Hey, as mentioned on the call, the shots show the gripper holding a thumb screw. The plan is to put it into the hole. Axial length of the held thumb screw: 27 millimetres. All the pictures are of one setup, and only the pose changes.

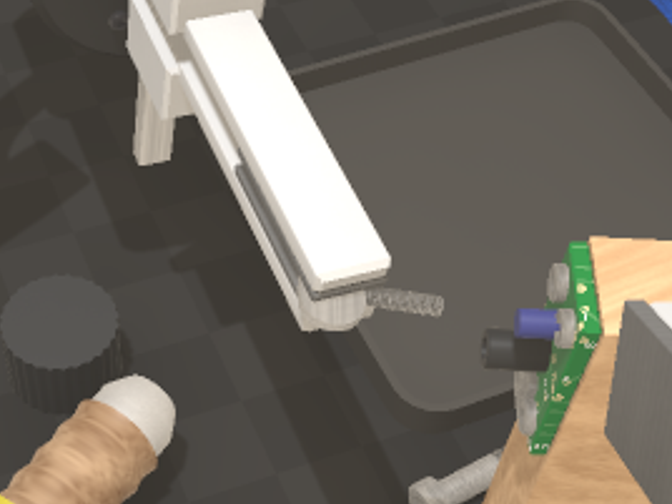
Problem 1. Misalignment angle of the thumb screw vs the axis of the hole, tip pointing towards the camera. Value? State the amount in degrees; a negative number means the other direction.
-7
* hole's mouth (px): (484, 348)

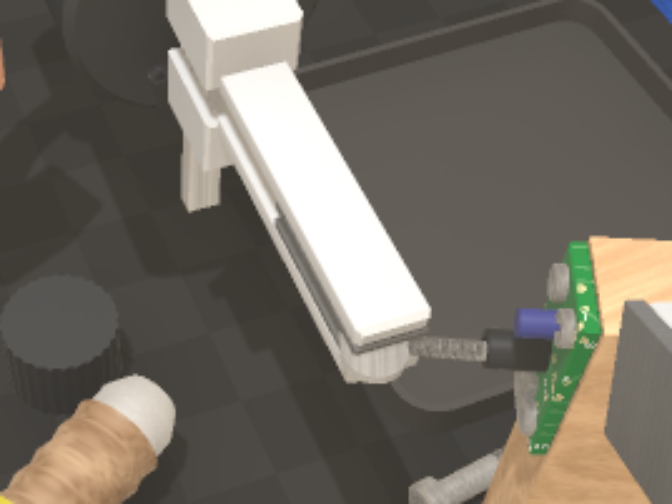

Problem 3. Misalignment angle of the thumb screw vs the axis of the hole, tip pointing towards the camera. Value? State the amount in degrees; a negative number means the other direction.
-2
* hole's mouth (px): (484, 348)

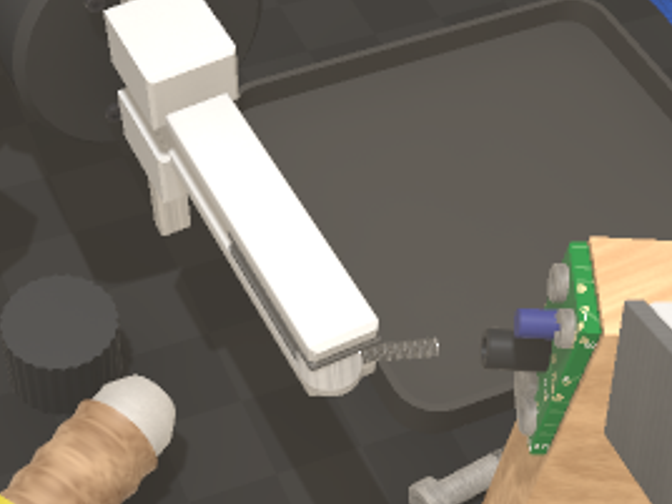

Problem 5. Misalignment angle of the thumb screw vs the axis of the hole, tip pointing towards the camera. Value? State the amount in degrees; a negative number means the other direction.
4
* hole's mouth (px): (484, 348)
